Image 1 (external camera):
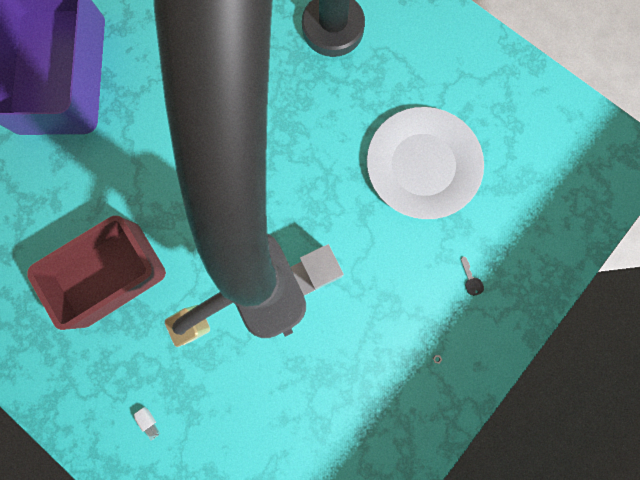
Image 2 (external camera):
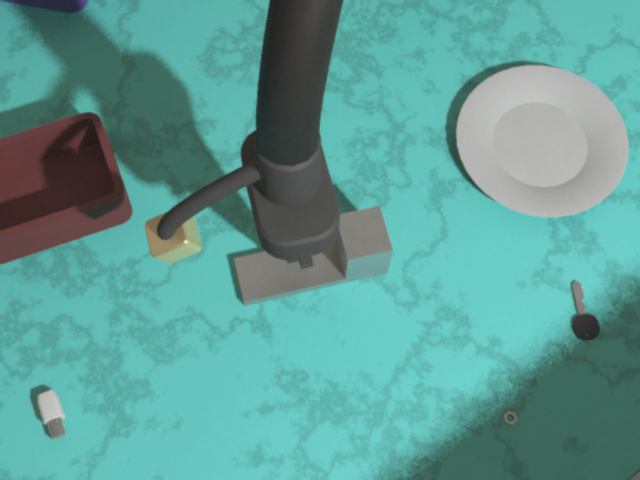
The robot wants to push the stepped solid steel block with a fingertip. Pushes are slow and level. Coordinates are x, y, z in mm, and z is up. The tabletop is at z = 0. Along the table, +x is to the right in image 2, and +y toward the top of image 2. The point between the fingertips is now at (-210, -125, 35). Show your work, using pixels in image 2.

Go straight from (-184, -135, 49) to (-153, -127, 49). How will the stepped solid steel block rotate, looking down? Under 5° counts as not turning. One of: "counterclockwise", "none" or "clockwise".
Center of mass: (339, 253)
Path: (323, 263) to (361, 254)
Looking along the push, its line passes 16 mm right of the center of mass.
Pushing on the right turns it counterclockwise.
Answer: counterclockwise
